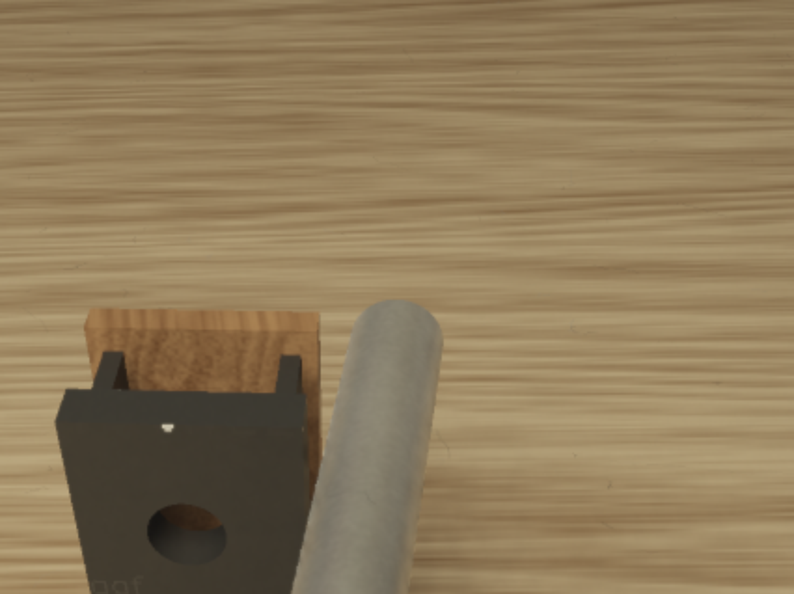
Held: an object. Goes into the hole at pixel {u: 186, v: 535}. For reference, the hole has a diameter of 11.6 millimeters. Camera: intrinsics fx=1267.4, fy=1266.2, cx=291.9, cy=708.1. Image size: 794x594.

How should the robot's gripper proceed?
Swing the object's rear end 4° right, pivoting on its tip. Move the object 23.6 mm left and 37.6 mm away from the camera. Then slide it straight in.
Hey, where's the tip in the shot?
(396, 341)
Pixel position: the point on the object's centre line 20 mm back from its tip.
(378, 441)
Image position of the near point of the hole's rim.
(189, 504)
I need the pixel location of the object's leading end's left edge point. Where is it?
(351, 332)
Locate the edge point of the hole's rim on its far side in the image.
(184, 564)
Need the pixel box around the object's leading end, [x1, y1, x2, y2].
[350, 299, 443, 381]
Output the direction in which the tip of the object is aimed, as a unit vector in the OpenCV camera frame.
[0.16, -0.74, 0.65]
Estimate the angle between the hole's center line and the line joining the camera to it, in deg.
42
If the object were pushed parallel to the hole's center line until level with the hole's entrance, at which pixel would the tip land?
(397, 333)
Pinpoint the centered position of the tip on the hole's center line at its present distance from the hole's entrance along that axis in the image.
(185, 543)
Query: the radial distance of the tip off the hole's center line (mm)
44.4
